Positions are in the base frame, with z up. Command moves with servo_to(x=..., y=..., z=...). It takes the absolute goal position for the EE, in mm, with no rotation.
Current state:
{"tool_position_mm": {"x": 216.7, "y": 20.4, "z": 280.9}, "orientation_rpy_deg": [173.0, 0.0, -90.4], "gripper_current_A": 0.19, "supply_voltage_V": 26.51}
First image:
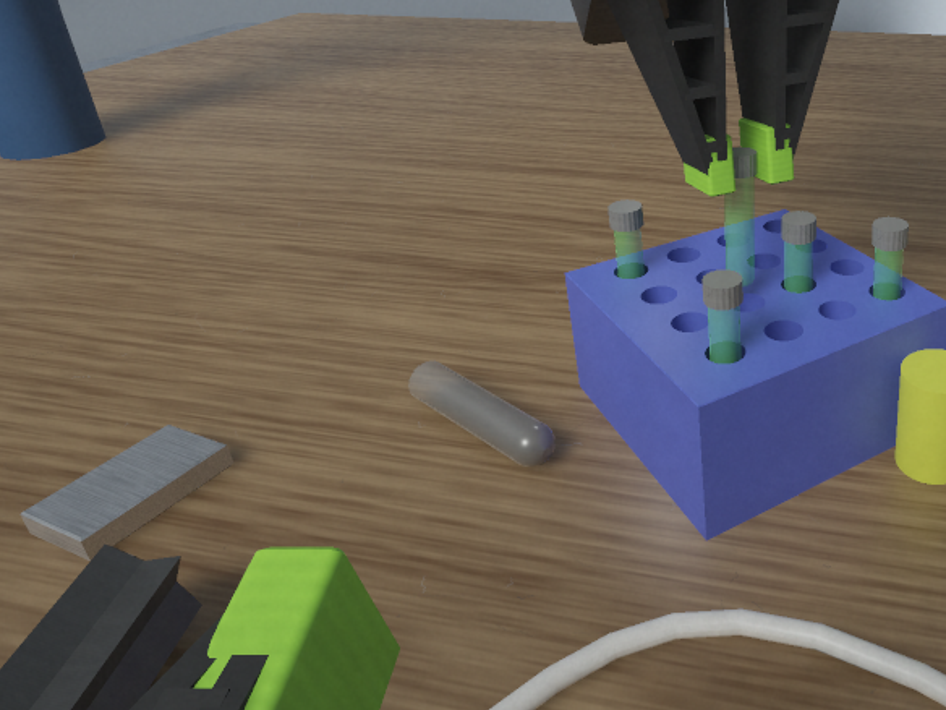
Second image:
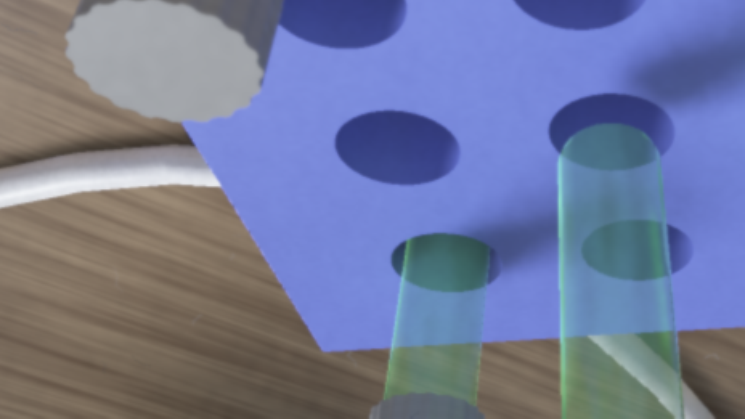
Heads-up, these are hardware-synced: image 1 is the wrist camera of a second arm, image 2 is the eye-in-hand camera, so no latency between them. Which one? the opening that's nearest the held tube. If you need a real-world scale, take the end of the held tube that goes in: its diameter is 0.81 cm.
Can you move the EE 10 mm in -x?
servo_to(x=206.7, y=20.4, z=280.9)
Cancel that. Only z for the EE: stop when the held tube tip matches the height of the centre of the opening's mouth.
servo_to(x=216.7, y=20.4, z=276.0)
